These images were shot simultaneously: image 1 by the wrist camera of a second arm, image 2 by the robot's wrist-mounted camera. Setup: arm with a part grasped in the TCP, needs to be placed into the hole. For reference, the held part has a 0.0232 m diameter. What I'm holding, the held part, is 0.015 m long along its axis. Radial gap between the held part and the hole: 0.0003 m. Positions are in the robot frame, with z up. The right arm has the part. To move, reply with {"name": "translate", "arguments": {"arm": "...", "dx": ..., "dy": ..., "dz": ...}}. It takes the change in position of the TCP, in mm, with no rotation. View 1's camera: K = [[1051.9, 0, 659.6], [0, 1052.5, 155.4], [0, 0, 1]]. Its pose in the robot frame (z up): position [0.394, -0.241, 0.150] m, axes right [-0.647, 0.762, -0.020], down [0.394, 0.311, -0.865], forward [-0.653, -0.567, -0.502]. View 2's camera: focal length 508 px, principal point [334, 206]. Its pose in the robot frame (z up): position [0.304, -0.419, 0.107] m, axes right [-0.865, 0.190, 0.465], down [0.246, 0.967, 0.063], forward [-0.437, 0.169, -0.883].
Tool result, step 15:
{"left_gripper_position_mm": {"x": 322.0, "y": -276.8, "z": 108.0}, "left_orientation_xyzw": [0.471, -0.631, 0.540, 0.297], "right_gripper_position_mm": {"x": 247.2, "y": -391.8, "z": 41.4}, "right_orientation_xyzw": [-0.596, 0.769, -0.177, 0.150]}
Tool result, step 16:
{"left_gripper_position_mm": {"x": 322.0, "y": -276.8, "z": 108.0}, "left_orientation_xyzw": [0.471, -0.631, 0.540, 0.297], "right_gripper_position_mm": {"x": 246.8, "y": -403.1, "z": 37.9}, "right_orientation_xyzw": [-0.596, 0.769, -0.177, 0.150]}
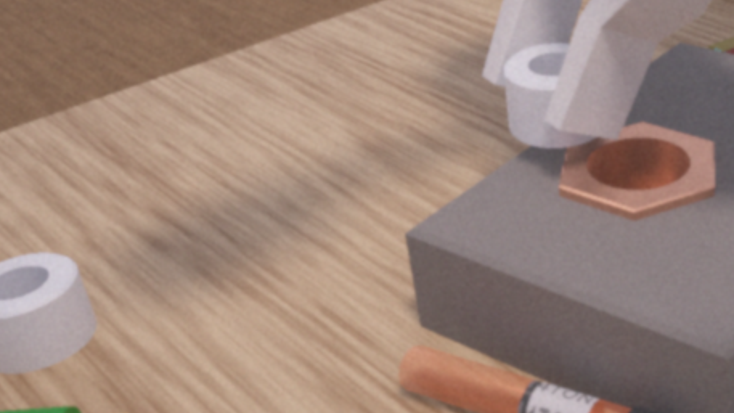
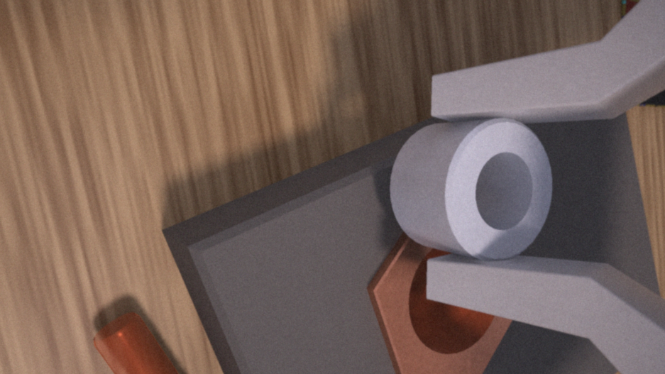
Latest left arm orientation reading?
[0.471, -0.631, 0.540, 0.297]
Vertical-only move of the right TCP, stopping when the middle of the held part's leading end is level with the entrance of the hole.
{"name": "translate", "arguments": {"arm": "right", "dx": 0.0, "dy": 0.0, "dz": -3.4}}
